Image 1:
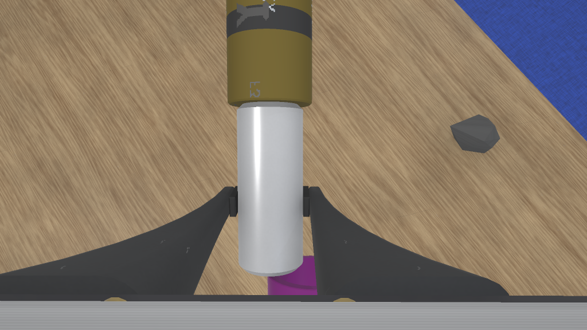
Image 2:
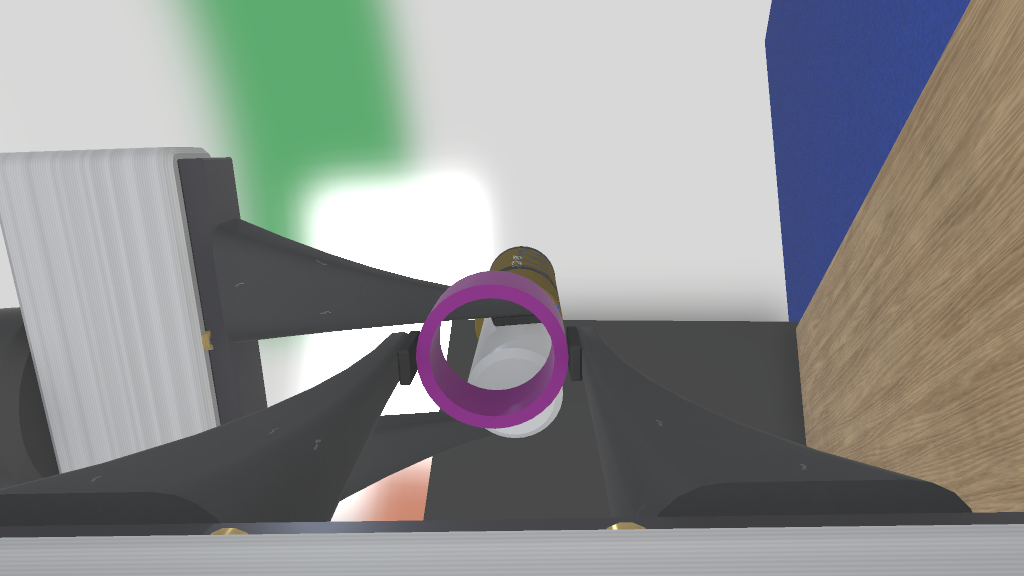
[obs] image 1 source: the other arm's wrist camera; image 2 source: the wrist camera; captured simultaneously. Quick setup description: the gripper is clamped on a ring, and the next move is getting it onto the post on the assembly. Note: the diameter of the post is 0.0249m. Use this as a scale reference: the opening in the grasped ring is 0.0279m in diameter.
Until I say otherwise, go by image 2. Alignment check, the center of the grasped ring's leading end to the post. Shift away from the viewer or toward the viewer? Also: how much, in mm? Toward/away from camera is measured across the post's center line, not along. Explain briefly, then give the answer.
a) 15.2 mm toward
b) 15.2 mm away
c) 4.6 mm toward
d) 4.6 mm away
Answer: Image 2: leading end at (495, 337), post at (514, 396)
Image 1: leading end at (312, 270), post at (271, 265)
Let g be the gap along the axis, d the offset away from image 2's camera, and s the offset to the right in image 2
s ≈ -6.3 mm
In image 2 it looks -14.1 mm out along the axis: 0.41 g + 0.91 d + 0.05 s = -14.1
In image 1 it looks 2.0 mm out along the axis: 0.94 g + 0.02 d - 0.35 s = 2.0
Solving: g = 0.1 mm, d = -15.2 mm
So: b
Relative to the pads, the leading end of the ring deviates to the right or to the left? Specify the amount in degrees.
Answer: 0°
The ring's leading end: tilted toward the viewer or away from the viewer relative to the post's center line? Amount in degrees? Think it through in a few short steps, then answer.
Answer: If it were straight, the ring would be seen about 19° from end-on
It's seen about 18° from end-on
Its back end leans 19 - 18 = 1° toward the viewer, so its leading end points away from the viewer
So: 1° away
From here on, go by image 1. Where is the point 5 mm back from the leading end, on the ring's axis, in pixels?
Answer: (312, 283)
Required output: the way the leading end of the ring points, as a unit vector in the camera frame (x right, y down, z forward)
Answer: [0.00, -1.00, -0.07]
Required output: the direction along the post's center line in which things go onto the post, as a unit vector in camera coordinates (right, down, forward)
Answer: [0.00, -1.00, -0.07]
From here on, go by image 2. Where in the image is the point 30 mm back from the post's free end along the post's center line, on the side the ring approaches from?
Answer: (510, 457)
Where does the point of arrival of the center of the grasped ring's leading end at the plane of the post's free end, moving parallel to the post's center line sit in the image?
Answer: (495, 337)
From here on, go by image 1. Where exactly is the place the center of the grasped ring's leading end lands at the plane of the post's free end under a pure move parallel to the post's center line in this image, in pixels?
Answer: (312, 269)
